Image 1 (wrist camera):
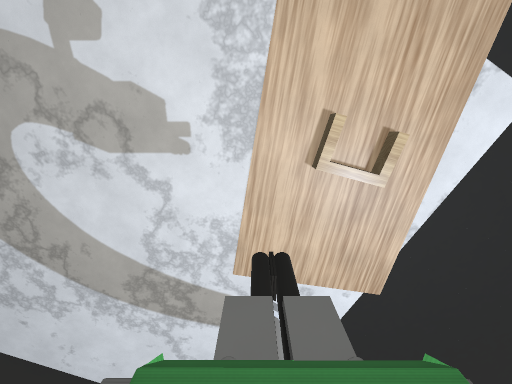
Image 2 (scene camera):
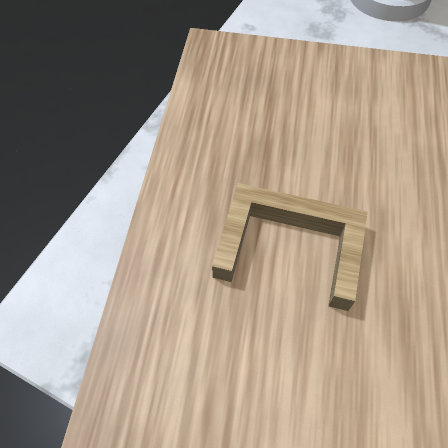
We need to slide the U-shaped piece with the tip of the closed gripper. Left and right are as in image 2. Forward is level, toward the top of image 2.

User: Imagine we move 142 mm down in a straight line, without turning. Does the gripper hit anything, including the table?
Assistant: No
